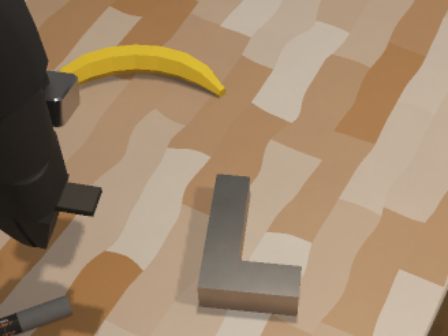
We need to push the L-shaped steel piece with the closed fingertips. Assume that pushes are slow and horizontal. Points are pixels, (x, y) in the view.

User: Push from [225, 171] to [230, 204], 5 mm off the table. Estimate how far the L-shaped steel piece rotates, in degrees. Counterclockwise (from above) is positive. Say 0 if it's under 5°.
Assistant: 0
